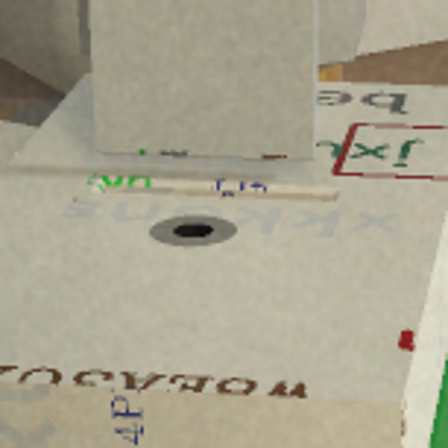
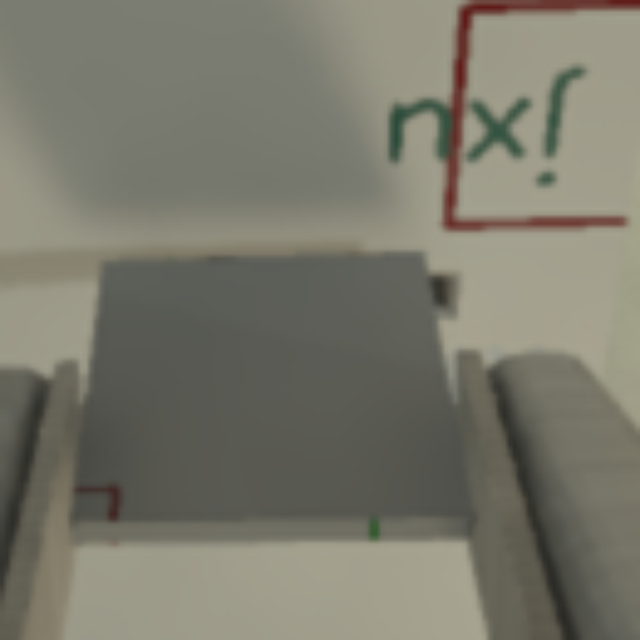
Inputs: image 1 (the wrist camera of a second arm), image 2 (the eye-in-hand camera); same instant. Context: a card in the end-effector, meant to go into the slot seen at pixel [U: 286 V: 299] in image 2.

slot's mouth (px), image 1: [216, 189]
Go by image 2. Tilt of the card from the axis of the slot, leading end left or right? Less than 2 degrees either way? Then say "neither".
neither
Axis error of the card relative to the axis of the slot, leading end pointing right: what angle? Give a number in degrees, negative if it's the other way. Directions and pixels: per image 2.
0
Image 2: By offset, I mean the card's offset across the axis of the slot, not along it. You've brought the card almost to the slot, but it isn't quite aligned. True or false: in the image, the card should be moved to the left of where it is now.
False
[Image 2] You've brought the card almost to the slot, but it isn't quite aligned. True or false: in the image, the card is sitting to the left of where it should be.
True
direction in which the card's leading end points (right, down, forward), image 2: [0.06, -0.58, 0.81]
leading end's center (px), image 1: [206, 155]
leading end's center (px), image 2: [262, 266]
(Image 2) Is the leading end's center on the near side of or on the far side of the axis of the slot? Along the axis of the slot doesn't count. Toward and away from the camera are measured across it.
near side
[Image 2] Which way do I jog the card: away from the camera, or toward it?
away
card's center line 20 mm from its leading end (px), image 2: [266, 417]
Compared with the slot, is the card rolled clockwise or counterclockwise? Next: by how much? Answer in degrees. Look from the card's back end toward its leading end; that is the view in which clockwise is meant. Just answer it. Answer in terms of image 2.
0 degrees
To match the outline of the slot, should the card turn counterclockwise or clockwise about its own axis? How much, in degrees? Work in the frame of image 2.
0 degrees
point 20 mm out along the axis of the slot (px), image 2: [293, 473]
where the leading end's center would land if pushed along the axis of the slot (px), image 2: [261, 250]
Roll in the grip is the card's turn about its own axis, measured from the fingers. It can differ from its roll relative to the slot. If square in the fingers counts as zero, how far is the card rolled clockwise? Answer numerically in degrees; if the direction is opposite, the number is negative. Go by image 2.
0
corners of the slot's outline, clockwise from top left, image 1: [104, 179], [334, 188], [330, 199], [97, 189]
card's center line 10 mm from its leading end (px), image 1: [204, 59]
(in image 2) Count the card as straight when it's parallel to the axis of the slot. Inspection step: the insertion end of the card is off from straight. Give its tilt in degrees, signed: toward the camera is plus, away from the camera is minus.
-6°
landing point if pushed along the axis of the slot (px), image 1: [207, 174]
